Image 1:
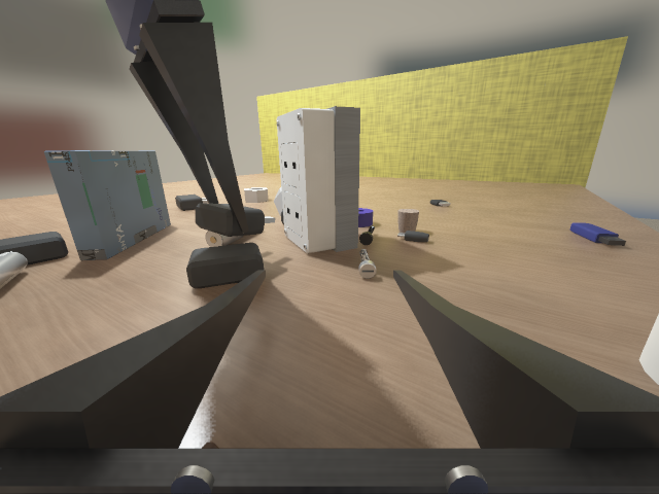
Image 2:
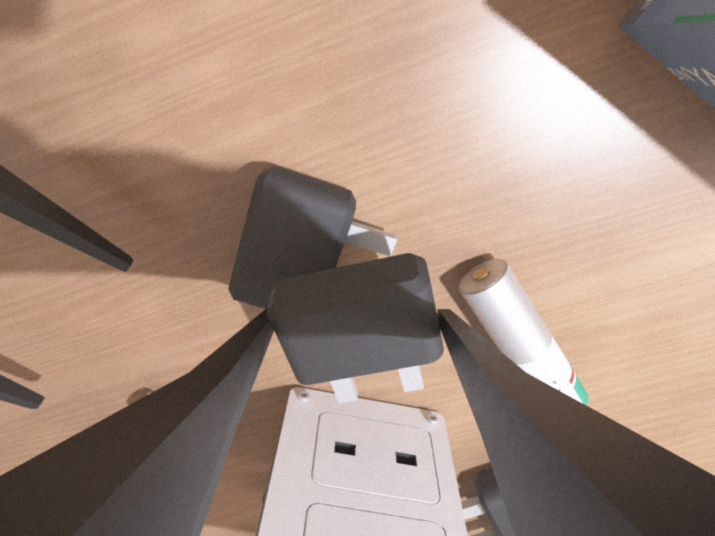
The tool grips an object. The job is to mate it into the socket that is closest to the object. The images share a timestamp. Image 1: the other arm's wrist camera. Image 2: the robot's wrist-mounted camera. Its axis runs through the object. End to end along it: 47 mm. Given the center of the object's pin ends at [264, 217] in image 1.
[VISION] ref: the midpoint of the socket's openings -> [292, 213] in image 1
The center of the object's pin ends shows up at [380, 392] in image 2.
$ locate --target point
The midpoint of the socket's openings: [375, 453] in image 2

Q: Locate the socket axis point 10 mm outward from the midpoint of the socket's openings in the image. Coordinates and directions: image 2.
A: [382, 432]
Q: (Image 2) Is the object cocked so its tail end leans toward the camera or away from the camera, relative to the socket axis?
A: toward
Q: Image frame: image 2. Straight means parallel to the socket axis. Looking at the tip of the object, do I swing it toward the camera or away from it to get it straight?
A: Toward
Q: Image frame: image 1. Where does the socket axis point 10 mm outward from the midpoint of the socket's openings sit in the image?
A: [281, 214]
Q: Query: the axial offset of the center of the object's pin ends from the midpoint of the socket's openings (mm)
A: 26 mm
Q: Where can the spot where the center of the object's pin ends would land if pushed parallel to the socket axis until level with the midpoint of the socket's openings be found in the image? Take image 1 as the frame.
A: [294, 214]
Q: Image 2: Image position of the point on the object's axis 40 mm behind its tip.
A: [351, 299]
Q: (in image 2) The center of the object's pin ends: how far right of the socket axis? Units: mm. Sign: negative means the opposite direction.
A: -4
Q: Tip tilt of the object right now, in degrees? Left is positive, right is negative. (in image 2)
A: -22°
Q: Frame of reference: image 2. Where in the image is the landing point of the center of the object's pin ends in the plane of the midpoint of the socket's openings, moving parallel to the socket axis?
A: [364, 451]
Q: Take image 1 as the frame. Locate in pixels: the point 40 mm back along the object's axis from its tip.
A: [219, 219]
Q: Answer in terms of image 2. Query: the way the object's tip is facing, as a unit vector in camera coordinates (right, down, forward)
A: [0.24, 0.80, 0.55]
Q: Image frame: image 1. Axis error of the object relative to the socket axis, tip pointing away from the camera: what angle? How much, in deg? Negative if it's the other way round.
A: 27
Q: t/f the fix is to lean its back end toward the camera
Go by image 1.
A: false
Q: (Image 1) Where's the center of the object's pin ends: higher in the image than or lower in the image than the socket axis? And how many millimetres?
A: lower, 1 mm
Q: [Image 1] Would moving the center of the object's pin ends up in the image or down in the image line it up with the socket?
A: up
